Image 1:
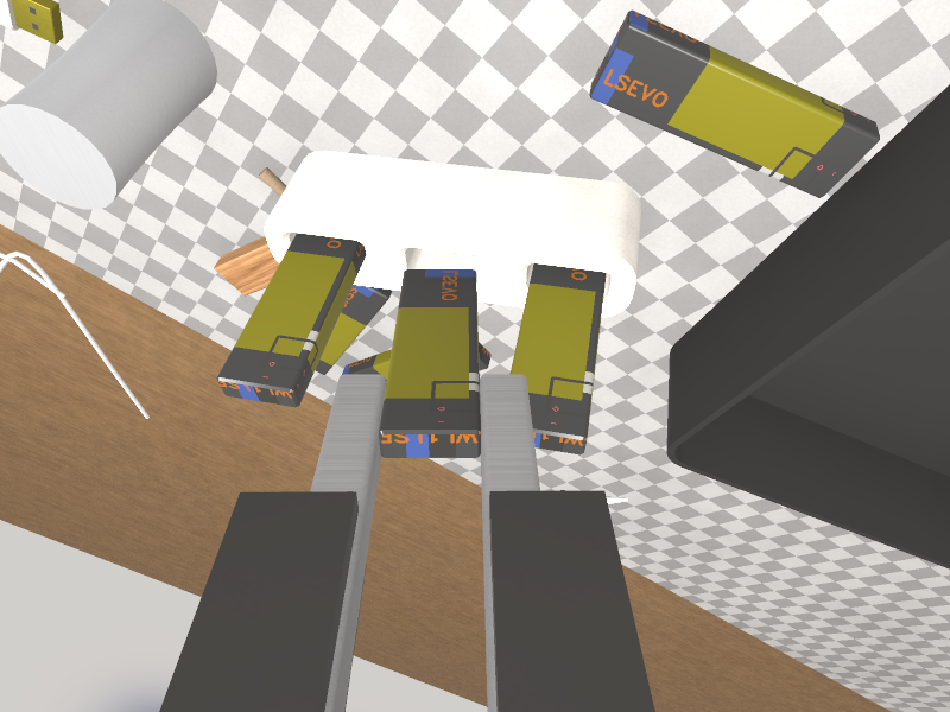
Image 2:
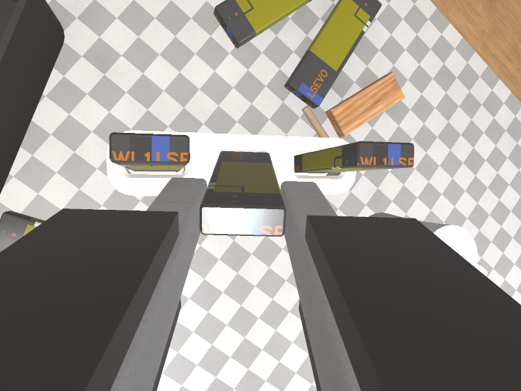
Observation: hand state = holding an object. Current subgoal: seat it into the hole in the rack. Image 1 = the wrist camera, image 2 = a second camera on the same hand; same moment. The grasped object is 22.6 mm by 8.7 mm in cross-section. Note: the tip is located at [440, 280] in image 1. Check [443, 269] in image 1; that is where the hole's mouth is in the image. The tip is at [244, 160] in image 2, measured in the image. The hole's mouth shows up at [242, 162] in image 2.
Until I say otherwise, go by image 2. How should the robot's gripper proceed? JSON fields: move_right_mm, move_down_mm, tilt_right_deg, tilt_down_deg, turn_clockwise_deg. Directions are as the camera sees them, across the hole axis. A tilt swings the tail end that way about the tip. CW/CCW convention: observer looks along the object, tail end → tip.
{"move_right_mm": 0.0, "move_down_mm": 0.3, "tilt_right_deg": 12, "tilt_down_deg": -16, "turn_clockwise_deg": 0}
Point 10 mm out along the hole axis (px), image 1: [436, 291]
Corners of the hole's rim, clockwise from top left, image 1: [402, 250], [483, 260], [483, 288], [406, 277]
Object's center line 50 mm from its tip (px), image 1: [434, 378]
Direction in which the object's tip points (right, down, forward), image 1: [-0.01, -0.59, 0.81]
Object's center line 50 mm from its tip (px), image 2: [243, 193]
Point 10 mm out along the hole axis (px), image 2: [247, 160]
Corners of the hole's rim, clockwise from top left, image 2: [215, 148], [268, 150], [268, 175], [215, 174]
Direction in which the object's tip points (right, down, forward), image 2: [-0.04, -0.30, 0.95]
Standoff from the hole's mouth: 4.8 mm
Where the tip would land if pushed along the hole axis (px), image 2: [242, 161]
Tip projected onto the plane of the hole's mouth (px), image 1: [443, 270]
